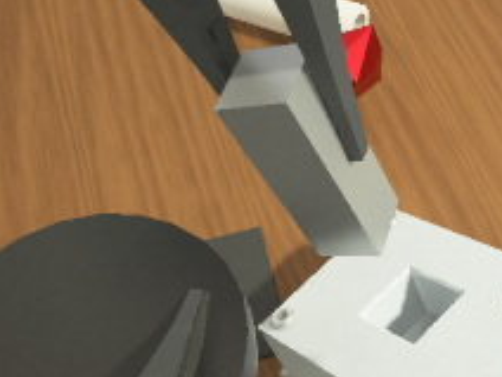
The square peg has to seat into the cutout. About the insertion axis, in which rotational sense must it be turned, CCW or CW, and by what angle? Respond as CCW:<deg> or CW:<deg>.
CW:25.4
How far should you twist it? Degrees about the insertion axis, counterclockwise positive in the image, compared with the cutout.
-25.4
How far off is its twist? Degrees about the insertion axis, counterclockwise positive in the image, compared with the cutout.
+25.4
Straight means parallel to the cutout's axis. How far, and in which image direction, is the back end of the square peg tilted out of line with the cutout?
5.6° to the left
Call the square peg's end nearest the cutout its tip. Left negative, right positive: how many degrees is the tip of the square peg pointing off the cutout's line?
5.6°
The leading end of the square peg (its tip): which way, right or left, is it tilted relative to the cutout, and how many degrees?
Right, 5.6°
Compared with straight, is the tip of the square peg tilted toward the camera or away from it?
The tip is tilted 7.5° away from the camera.
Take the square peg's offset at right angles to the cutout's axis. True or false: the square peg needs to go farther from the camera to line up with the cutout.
False
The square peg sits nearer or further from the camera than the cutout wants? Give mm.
Further, 7.1 mm.
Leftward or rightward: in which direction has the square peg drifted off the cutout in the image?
Leftward
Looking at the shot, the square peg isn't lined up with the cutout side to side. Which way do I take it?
Right
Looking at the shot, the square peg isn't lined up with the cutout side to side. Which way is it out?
Left
